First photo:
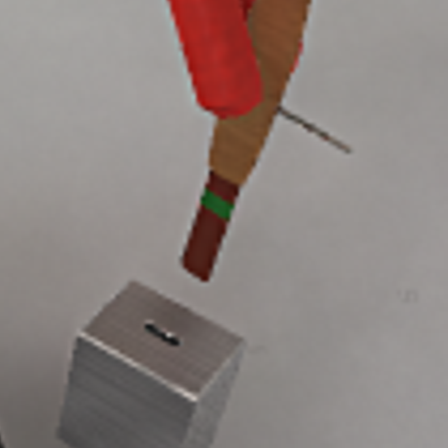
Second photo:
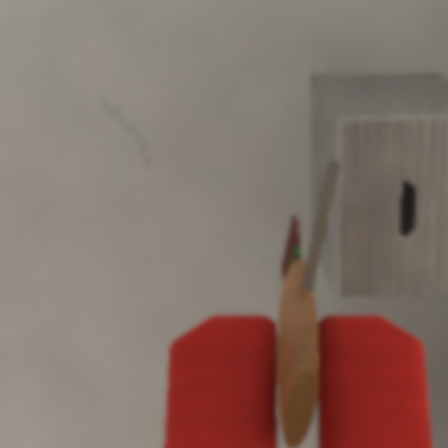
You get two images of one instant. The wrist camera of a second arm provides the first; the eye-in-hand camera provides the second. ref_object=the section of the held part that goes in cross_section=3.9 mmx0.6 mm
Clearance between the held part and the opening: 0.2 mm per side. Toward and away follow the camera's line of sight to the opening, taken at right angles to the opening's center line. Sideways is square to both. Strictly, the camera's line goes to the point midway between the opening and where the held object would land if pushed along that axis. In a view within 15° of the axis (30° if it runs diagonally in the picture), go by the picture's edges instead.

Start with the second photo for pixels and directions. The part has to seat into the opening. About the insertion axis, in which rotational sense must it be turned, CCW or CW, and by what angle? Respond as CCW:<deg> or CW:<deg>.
CCW:12

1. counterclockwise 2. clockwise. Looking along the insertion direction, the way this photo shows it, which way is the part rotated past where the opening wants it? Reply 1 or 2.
2

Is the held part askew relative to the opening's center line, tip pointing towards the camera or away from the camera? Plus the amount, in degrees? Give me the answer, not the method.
away, 2°

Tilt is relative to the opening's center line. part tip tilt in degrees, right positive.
4

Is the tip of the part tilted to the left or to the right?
The tip is tilted to the right.

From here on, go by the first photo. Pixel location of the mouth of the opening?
(162, 335)

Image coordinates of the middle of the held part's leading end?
(192, 272)

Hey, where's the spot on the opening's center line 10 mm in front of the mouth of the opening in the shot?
(180, 268)

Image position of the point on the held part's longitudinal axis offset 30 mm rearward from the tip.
(272, 35)

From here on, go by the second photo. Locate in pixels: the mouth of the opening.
(408, 209)

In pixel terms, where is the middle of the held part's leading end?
(291, 239)

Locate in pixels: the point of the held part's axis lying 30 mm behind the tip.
(298, 371)

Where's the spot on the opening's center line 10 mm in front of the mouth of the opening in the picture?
(431, 244)

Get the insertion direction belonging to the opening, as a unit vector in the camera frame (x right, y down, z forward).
[-0.08, -0.30, 0.95]

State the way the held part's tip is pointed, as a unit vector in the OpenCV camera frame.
[0.00, -0.30, 0.96]

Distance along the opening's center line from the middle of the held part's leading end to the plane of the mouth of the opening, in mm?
1.3 mm

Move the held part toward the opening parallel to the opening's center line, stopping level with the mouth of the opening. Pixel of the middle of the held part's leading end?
(289, 234)

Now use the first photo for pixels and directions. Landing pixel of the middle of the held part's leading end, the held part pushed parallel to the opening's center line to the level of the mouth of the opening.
(190, 280)

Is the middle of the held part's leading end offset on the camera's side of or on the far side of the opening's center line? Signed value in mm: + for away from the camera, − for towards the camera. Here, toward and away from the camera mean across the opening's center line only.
9.1

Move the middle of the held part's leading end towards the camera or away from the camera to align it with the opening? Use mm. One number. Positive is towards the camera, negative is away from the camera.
9.1
